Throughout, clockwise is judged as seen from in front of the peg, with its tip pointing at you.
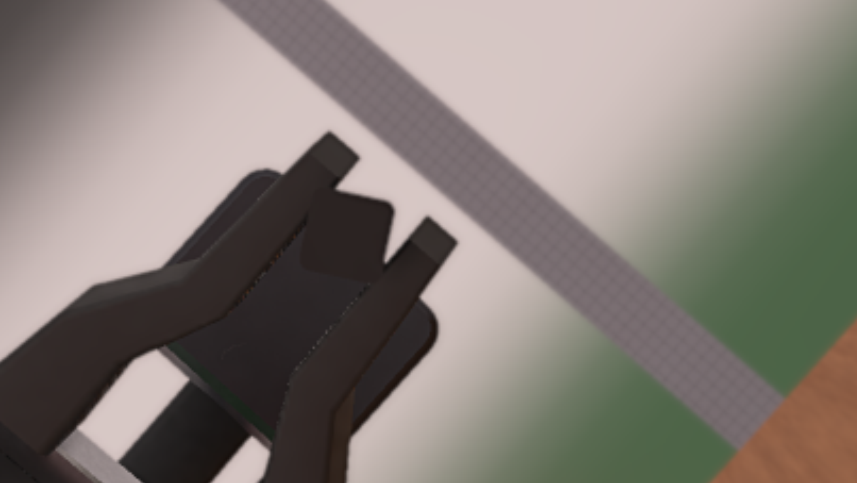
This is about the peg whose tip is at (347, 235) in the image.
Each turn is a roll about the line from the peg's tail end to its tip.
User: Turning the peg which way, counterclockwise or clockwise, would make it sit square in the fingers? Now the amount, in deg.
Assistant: 28.3 deg clockwise
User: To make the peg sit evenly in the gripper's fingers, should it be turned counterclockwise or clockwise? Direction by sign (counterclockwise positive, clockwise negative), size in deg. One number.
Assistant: -28.3
